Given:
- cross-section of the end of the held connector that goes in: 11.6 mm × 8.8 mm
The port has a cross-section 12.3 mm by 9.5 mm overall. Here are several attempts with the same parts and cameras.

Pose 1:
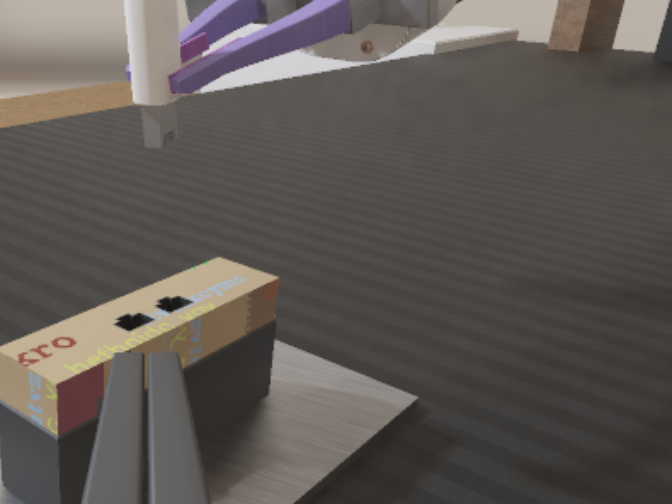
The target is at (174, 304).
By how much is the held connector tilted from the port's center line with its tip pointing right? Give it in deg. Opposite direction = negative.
6
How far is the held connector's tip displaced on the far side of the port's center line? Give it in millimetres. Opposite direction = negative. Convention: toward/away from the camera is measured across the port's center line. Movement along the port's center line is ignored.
24.8
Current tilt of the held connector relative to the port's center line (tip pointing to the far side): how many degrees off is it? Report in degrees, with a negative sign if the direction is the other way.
3
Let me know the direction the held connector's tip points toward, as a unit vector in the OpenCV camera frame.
[0.08, 0.89, 0.45]
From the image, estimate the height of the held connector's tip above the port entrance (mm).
50.1

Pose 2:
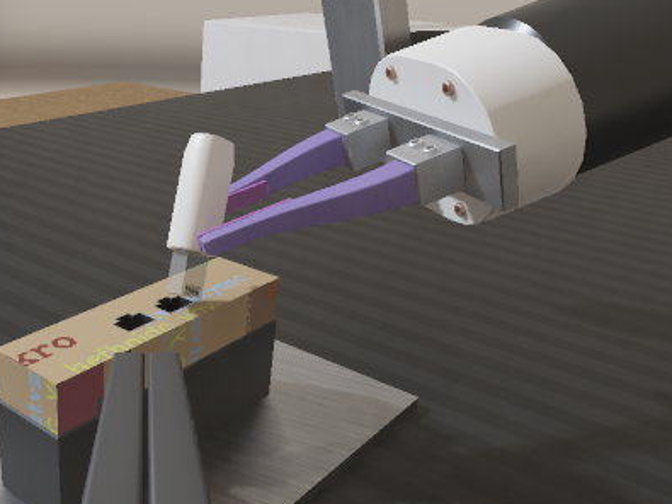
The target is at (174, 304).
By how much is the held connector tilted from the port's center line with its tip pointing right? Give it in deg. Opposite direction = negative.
-8
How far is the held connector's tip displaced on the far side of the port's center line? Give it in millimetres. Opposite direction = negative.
-2.1
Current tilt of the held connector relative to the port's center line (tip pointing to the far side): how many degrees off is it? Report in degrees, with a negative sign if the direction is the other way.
-26
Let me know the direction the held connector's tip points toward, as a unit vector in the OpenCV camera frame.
[-0.18, 0.98, -0.02]
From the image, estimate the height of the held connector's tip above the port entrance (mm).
4.3

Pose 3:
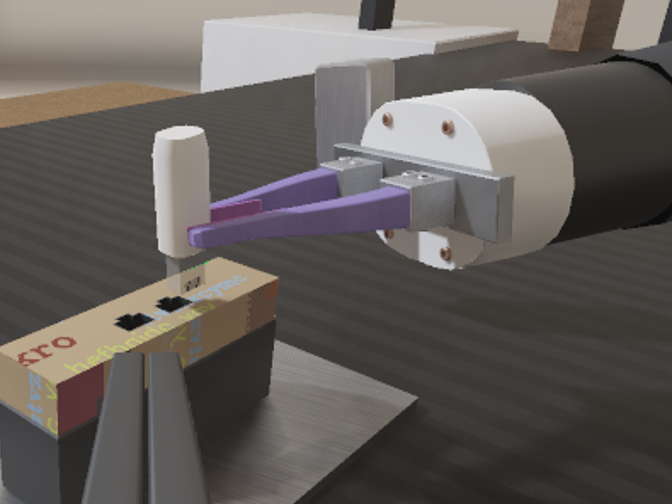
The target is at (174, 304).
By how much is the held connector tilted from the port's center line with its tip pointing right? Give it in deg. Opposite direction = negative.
5
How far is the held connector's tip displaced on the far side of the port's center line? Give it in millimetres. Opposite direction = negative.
1.9
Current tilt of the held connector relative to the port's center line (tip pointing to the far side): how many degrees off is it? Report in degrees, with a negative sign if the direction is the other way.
4
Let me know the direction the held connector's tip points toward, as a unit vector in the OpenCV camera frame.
[0.06, 0.88, 0.47]
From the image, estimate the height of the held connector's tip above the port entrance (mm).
5.9

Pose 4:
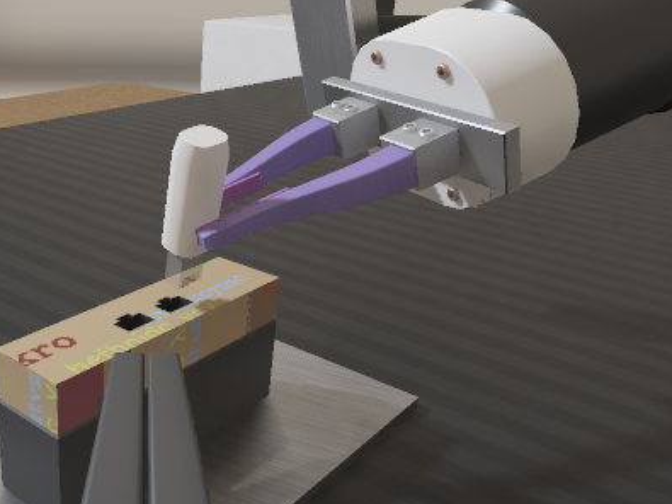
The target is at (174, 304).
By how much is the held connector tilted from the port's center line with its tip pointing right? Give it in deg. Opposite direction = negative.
-5
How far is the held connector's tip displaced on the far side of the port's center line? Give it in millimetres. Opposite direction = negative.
3.1
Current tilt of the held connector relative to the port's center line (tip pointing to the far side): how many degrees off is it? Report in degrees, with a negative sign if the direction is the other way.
13
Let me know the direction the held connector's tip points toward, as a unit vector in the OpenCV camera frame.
[-0.08, 0.79, 0.61]
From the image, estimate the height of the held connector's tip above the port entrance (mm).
7.9

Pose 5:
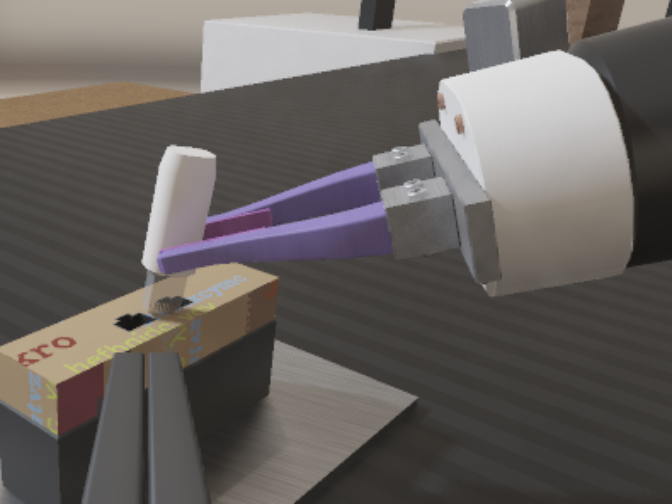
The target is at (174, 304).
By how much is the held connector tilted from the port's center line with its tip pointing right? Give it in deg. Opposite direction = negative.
-9
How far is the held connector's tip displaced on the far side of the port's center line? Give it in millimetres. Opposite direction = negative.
-7.0
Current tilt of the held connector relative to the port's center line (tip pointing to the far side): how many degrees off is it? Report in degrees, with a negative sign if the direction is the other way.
-2
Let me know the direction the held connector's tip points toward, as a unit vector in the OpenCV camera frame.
[-0.17, 0.91, 0.38]
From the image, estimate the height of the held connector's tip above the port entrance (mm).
1.1

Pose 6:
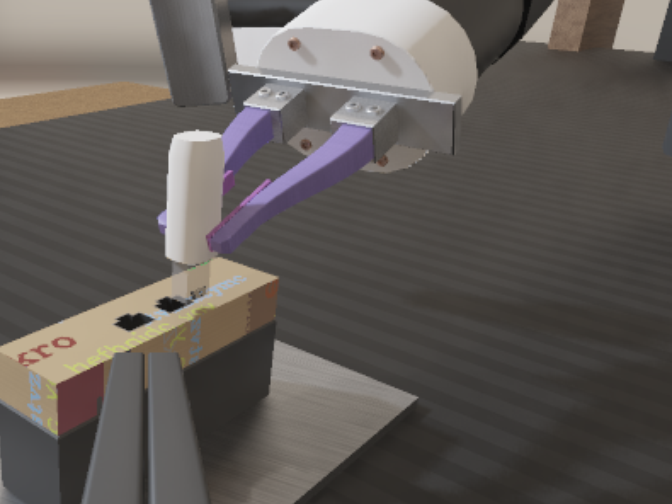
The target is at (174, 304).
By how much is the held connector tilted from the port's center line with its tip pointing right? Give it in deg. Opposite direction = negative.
0
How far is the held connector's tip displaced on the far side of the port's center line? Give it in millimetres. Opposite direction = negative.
-5.1
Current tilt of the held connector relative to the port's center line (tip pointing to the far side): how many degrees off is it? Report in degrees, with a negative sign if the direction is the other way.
0
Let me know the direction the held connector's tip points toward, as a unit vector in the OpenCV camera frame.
[-0.02, 0.91, 0.41]
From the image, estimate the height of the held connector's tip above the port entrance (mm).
5.4

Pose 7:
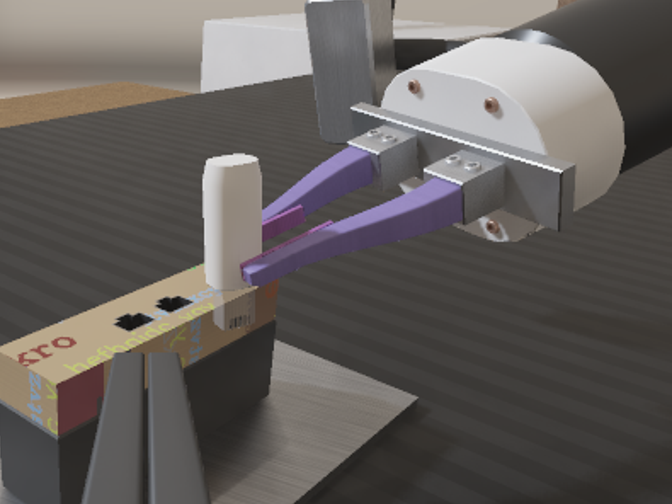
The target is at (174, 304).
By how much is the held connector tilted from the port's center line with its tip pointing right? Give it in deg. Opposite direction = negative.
5
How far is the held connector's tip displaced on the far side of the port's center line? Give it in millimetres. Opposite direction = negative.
-13.7
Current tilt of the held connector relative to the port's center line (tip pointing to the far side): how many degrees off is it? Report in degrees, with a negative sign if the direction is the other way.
-1
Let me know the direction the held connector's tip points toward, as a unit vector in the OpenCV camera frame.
[0.06, 0.92, 0.40]
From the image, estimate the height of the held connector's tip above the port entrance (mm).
0.7
